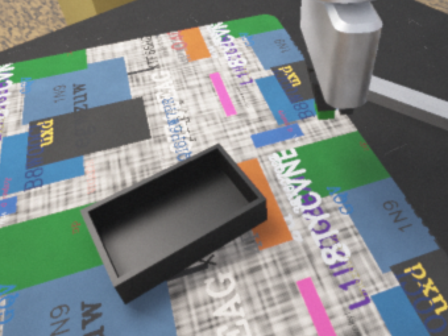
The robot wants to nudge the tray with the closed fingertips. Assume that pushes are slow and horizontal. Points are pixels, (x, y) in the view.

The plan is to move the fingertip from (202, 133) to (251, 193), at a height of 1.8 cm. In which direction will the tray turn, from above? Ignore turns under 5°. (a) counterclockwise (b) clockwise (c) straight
b

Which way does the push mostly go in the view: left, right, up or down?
down
